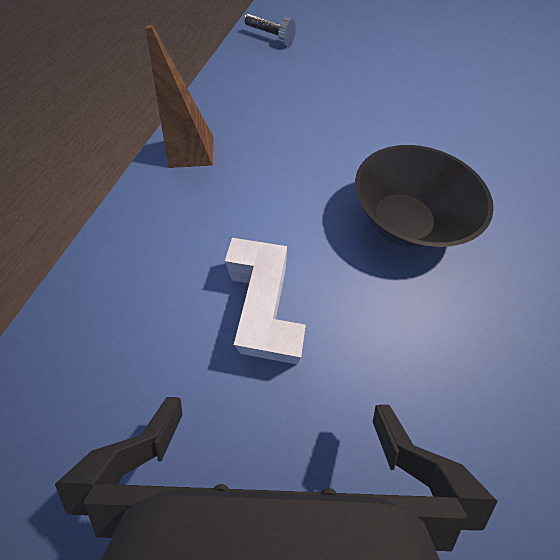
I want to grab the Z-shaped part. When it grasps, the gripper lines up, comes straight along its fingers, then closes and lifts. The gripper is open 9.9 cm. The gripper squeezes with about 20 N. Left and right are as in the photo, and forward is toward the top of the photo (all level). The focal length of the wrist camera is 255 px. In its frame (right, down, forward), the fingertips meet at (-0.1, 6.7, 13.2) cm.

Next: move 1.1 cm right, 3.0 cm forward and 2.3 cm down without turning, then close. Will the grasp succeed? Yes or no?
No

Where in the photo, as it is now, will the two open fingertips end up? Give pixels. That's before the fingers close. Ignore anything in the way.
(218, 354) and (370, 359)

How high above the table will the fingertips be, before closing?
1.2 cm

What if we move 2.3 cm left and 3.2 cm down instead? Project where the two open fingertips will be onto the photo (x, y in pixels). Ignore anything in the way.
(161, 405) and (319, 411)

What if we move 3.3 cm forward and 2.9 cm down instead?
(204, 351) and (351, 356)

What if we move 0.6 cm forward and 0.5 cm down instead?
(186, 392) and (368, 399)

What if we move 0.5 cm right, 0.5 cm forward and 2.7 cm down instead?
(205, 396) and (365, 402)

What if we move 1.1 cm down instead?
(188, 405) and (367, 412)

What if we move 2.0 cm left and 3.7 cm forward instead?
(157, 335) and (328, 341)
